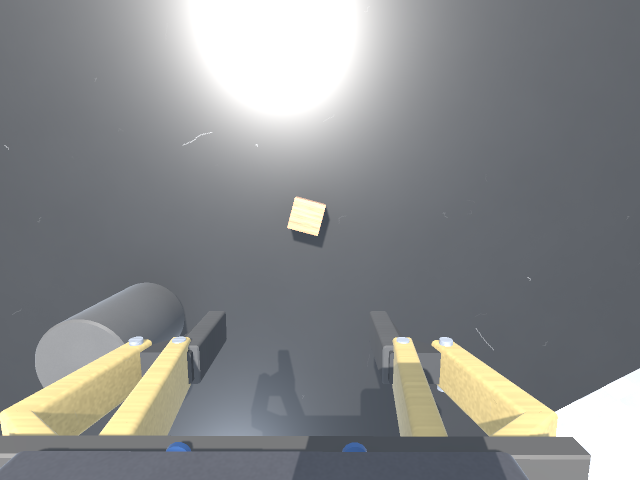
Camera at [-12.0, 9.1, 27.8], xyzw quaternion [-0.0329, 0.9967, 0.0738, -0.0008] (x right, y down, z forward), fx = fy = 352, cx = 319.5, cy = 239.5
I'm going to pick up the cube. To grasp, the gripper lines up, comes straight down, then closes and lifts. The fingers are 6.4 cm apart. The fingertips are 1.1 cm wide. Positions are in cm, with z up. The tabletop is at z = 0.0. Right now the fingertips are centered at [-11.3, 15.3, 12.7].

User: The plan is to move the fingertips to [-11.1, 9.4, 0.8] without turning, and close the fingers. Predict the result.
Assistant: It slips out as the fingers close.
